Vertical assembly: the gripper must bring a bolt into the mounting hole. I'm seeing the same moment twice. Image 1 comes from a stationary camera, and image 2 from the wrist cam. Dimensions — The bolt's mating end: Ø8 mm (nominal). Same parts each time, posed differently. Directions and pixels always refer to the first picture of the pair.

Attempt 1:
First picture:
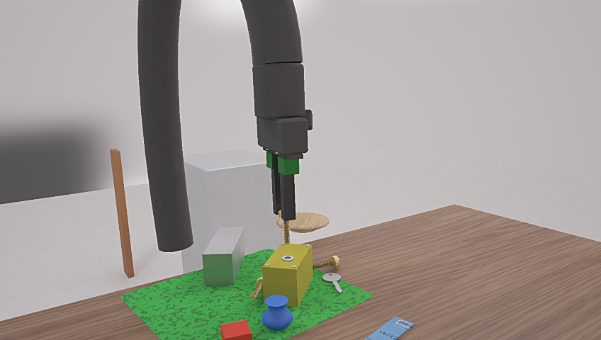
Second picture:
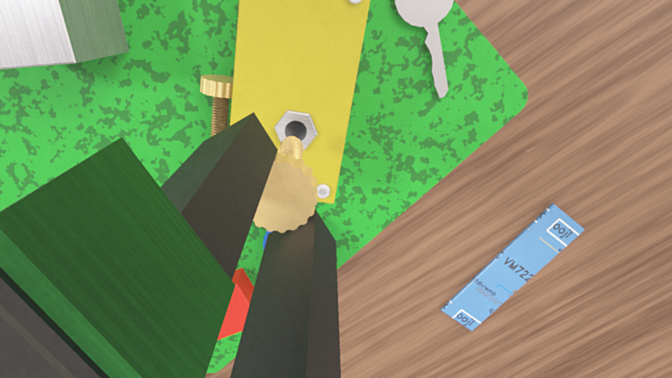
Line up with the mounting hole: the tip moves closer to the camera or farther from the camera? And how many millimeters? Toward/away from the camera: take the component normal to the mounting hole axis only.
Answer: 0 mm

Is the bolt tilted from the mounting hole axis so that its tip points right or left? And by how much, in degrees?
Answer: 0°

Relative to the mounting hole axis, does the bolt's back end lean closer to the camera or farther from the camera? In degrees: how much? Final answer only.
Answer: 0°

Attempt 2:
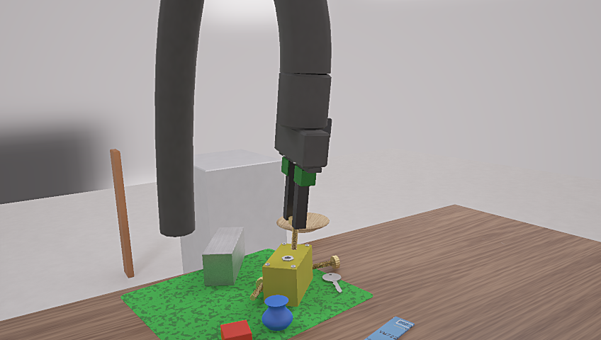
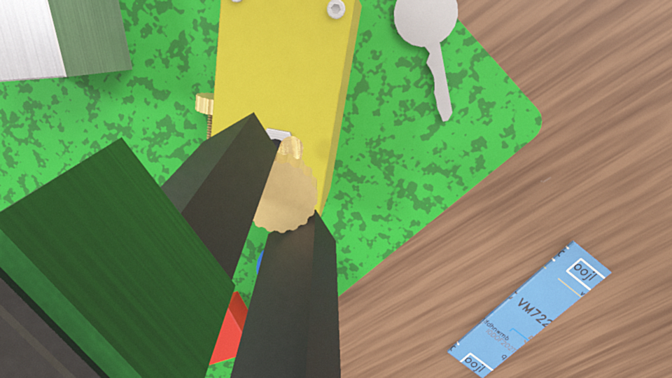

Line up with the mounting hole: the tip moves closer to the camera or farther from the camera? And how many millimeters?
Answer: closer, 3 mm

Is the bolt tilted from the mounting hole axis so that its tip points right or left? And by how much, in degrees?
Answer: left, 6°

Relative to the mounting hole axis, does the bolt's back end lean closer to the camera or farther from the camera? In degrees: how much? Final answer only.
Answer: closer, 5°

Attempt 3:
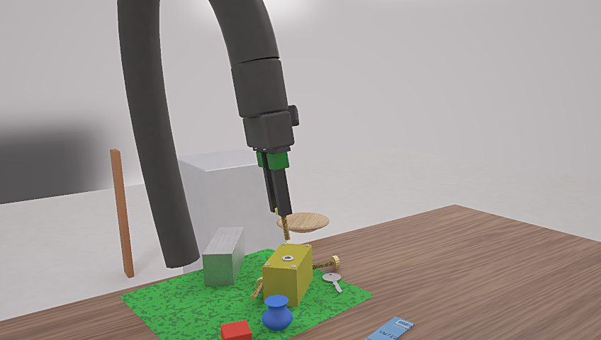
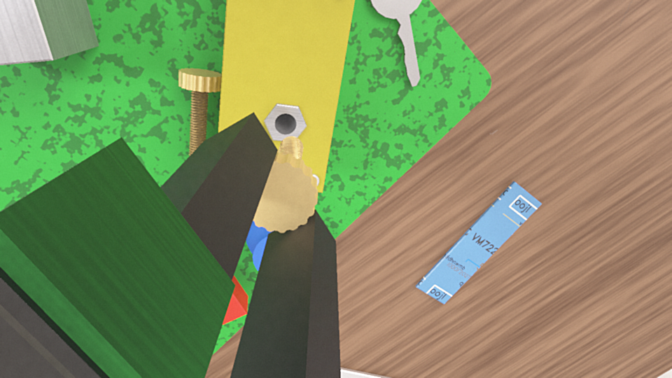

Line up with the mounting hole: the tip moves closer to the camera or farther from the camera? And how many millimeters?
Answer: farther, 1 mm

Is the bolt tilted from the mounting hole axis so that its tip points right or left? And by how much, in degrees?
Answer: right, 7°

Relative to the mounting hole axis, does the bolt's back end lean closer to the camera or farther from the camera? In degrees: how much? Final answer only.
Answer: farther, 3°

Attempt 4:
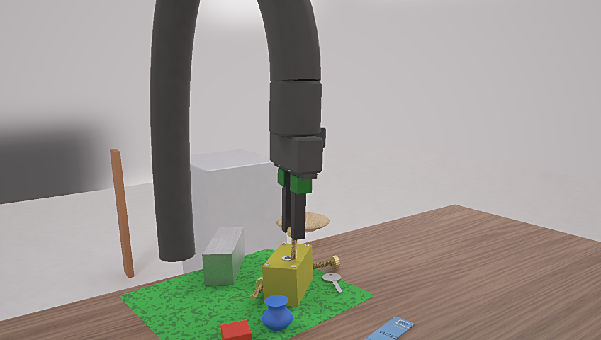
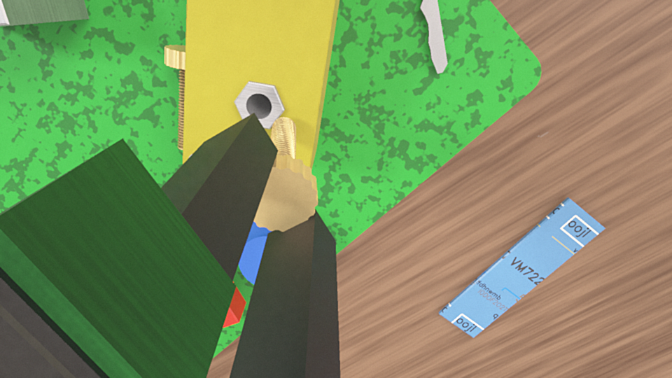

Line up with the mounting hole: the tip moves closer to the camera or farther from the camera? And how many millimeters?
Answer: farther, 8 mm

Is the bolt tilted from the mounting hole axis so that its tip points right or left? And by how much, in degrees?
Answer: left, 5°

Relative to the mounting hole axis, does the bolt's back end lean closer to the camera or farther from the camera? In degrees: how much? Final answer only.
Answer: closer, 10°

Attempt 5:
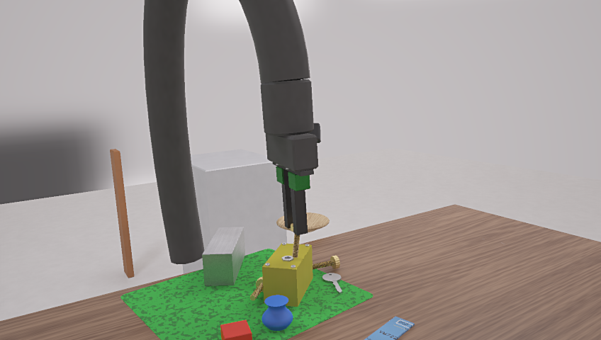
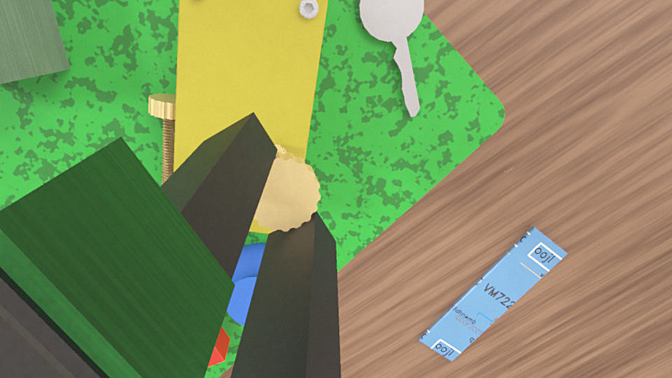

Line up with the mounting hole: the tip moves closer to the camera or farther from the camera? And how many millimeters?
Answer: 0 mm

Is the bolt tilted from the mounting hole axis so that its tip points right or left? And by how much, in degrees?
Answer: left, 8°

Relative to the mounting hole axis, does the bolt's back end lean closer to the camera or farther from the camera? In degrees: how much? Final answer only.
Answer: farther, 3°
